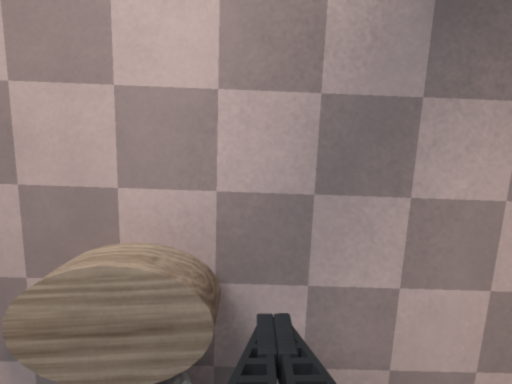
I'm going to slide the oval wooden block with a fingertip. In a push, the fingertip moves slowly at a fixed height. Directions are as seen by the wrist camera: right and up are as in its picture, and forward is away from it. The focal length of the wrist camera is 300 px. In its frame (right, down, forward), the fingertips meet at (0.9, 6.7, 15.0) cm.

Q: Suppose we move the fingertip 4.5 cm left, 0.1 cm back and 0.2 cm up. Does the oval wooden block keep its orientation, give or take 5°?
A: Yes.

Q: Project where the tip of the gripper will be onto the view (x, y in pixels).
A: (181, 322)

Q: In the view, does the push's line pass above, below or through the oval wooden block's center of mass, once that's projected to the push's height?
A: Through it

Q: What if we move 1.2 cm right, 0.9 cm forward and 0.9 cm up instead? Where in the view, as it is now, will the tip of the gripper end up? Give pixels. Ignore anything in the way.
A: (295, 302)
